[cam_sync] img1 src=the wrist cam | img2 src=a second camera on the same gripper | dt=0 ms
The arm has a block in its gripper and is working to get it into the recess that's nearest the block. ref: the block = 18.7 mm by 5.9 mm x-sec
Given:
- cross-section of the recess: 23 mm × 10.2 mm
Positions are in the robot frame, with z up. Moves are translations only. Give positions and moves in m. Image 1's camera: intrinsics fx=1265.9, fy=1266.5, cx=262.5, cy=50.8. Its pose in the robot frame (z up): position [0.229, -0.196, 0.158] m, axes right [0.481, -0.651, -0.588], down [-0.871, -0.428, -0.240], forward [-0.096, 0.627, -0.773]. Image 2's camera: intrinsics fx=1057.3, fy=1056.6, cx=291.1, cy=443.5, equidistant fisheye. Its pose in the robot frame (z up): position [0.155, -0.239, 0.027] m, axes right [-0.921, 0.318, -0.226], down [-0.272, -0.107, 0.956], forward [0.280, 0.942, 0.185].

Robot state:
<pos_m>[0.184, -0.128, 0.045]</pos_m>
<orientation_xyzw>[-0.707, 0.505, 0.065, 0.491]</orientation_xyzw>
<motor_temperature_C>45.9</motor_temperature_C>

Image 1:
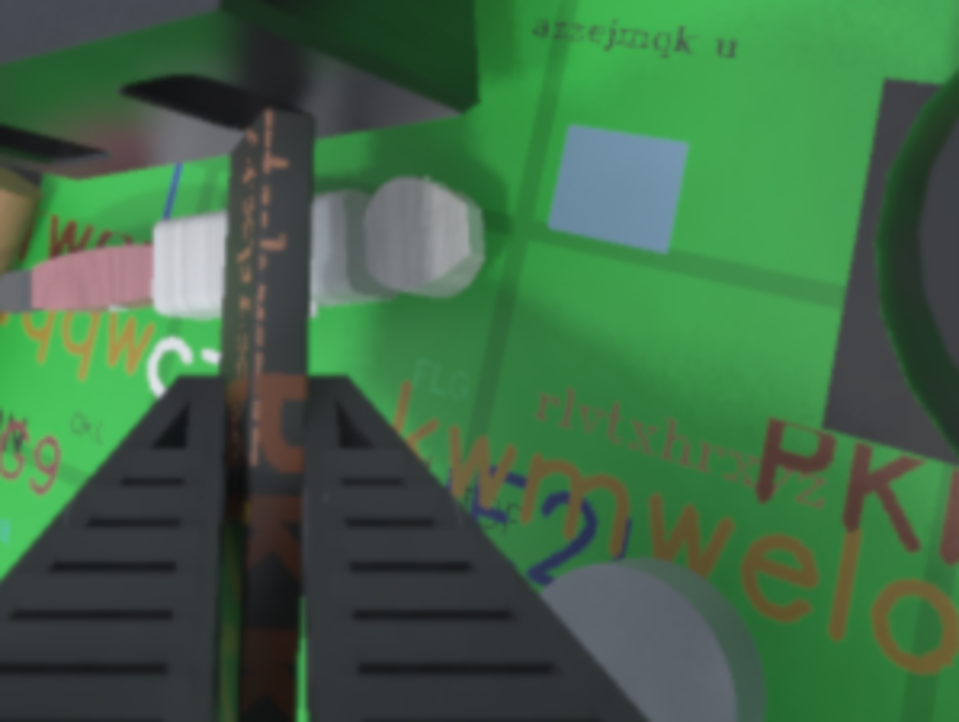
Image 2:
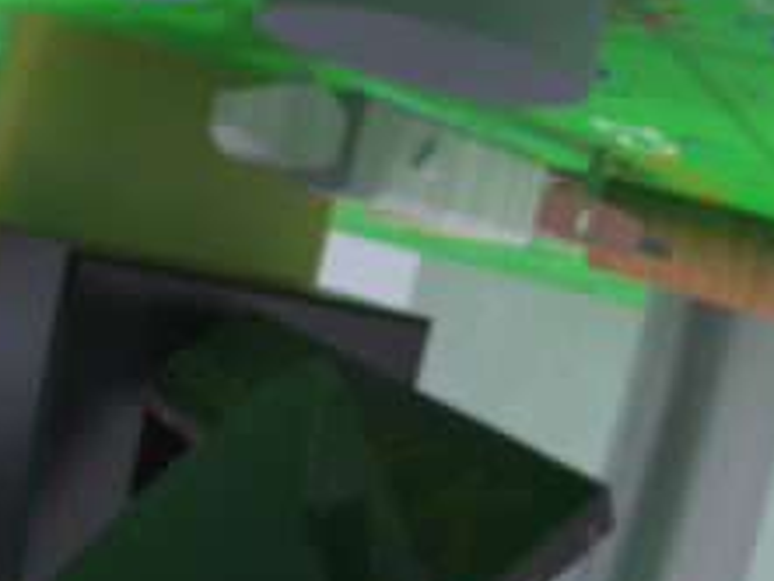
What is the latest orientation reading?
[-0.707, 0.505, 0.065, 0.491]
